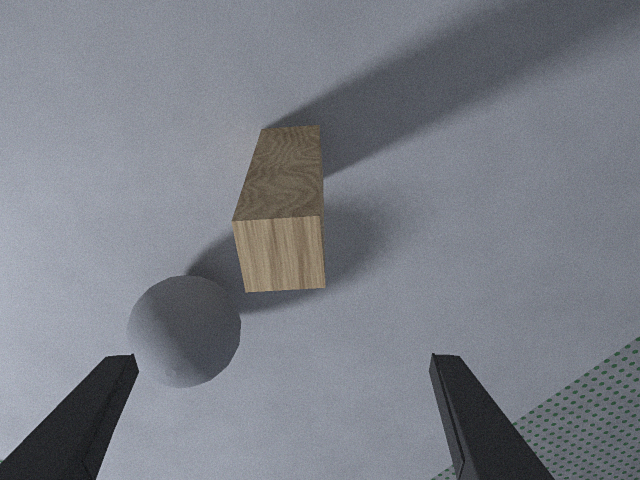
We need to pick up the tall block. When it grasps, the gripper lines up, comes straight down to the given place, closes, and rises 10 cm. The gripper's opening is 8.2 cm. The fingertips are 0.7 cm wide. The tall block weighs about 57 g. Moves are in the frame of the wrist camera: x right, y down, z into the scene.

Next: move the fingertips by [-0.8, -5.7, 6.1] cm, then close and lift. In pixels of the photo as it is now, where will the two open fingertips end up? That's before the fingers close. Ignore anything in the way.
[176, 184] and [375, 183]

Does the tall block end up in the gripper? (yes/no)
yes

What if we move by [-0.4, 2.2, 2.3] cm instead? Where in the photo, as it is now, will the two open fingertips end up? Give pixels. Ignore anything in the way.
[152, 411] and [401, 411]
